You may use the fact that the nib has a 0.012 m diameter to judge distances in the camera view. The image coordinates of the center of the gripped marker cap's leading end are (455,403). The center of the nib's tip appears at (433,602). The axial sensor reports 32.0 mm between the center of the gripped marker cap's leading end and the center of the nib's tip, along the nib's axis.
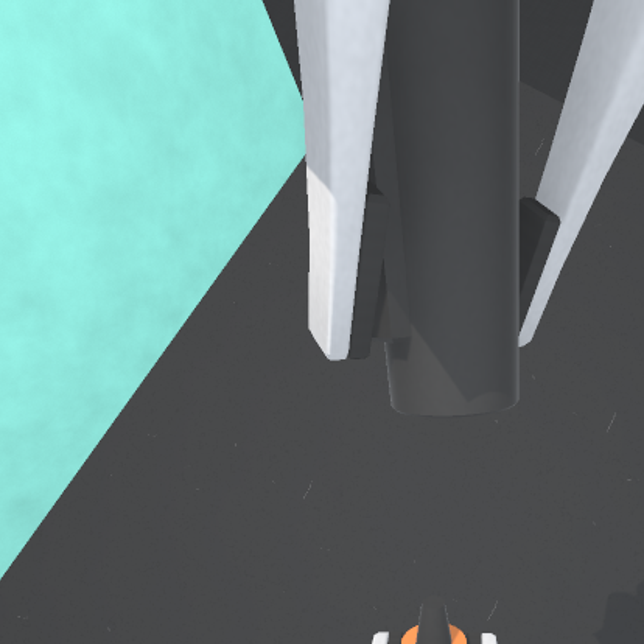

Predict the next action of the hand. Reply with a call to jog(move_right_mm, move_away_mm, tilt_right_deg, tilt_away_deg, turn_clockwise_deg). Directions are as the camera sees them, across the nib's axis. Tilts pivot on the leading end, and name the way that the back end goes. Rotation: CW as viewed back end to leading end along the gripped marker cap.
jog(-3.2, 1.8, 3, -1, 0)
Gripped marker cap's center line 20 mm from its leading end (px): (445,219)
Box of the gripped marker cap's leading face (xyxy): [391, 390, 518, 418]
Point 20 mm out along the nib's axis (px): (431,485)
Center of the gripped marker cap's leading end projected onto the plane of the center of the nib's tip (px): (453,609)
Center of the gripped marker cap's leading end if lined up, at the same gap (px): (430,399)
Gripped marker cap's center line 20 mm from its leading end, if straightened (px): (456,218)
